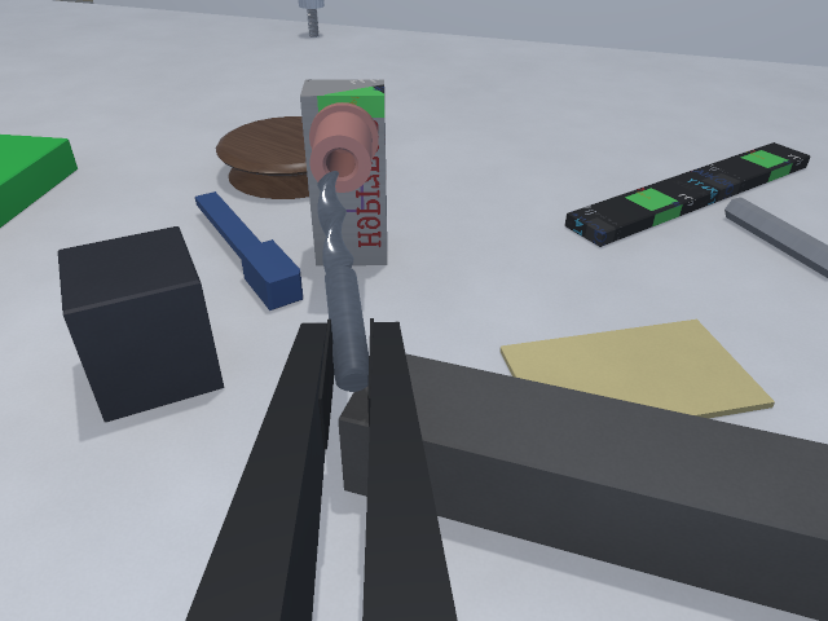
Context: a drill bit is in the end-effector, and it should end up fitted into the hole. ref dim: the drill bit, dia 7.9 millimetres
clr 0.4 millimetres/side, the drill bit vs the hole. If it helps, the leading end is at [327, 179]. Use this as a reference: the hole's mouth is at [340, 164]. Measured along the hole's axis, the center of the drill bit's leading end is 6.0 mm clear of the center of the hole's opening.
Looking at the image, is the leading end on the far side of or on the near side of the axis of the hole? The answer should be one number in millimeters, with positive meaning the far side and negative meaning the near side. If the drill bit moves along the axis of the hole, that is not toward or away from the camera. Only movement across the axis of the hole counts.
3

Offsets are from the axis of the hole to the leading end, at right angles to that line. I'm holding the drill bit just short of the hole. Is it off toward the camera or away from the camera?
It's off away from the camera.

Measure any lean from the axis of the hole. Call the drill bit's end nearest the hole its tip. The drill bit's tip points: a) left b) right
a

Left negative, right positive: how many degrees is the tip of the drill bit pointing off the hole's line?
-9°

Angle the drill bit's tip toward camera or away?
away
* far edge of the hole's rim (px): [338, 178]
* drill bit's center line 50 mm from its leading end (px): [343, 301]
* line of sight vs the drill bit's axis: 35°
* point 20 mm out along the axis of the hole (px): [336, 195]
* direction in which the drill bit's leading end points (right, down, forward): [-0.16, -0.71, 0.68]
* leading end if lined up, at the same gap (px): [339, 173]
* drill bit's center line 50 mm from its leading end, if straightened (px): [312, 274]
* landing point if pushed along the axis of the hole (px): [329, 170]
